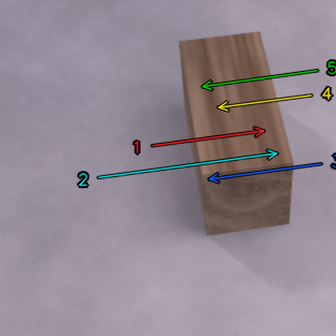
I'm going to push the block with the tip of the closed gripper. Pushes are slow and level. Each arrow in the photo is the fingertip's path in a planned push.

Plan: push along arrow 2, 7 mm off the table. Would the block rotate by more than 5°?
Yes
